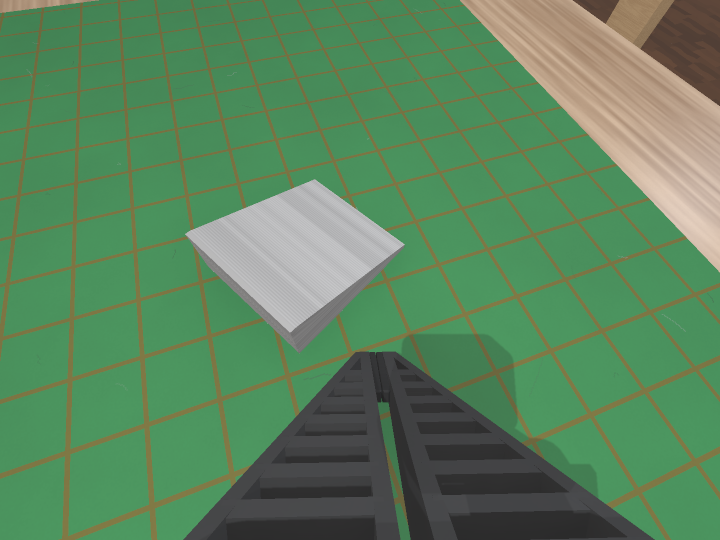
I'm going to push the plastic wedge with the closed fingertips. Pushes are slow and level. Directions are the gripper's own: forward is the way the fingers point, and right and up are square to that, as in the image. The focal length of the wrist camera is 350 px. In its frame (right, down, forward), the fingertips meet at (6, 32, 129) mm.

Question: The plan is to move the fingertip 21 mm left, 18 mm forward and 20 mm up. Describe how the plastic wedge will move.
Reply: It slides along with almost no turn.

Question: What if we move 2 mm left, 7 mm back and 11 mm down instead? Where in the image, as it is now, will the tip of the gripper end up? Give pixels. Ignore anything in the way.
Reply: (371, 393)
